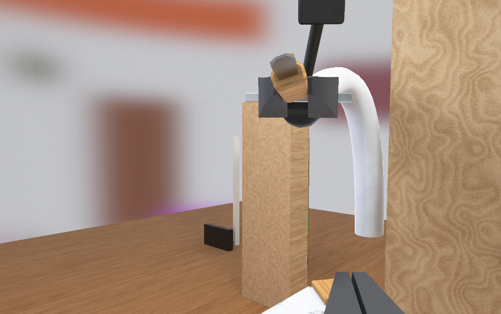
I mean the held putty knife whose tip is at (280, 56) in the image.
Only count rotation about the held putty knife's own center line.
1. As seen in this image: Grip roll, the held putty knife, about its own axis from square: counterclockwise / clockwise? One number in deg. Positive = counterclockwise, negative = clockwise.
19
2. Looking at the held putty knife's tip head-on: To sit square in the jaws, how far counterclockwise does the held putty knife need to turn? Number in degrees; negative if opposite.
-19
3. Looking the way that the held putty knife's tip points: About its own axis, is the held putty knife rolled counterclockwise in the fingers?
No
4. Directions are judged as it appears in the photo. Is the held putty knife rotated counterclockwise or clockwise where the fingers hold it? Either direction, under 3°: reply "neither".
Counterclockwise
